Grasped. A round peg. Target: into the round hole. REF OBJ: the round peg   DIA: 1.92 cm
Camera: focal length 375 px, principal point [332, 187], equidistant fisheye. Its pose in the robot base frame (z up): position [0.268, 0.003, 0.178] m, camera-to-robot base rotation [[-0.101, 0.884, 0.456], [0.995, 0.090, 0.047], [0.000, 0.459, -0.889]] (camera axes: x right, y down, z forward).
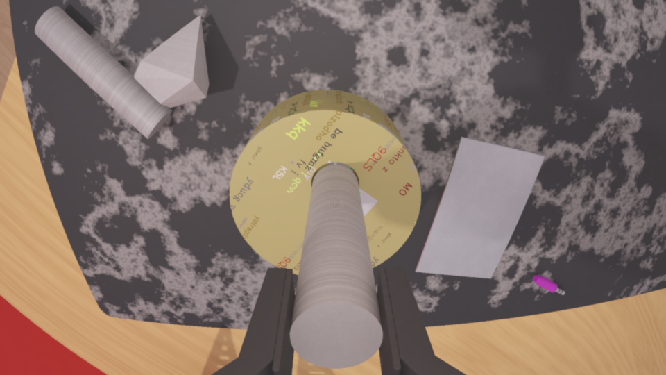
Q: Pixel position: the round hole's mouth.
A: [335, 184]
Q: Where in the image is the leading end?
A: [335, 186]
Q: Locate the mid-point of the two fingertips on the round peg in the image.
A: [335, 293]
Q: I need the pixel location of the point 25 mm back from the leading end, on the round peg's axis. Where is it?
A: [335, 211]
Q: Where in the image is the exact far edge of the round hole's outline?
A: [335, 204]
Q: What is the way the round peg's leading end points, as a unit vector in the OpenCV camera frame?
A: [0.00, -0.35, 0.94]
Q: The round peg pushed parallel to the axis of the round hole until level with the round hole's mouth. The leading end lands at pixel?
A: [335, 185]
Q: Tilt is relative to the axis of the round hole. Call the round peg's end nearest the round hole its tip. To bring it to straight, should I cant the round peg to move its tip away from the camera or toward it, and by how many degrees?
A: Tip toward the camera, 7°
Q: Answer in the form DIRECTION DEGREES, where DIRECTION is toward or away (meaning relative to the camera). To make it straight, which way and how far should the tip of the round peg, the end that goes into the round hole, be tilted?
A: toward 7
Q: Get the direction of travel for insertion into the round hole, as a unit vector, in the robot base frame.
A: [0.00, 0.00, -1.00]
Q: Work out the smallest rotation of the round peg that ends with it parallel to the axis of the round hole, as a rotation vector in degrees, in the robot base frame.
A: [-1, 7, 0]
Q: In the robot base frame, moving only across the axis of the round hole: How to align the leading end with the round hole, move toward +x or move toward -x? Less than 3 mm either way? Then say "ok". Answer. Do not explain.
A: ok
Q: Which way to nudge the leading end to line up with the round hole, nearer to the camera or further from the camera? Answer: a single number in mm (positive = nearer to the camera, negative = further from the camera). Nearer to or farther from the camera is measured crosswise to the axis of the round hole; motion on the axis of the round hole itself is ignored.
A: 0.5
